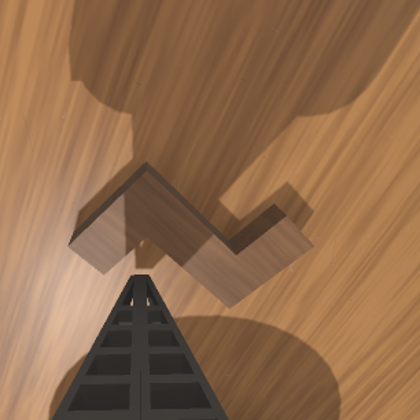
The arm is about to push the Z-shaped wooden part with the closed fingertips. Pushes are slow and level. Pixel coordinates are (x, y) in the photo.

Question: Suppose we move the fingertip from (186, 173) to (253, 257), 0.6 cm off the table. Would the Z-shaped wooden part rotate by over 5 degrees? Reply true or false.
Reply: true
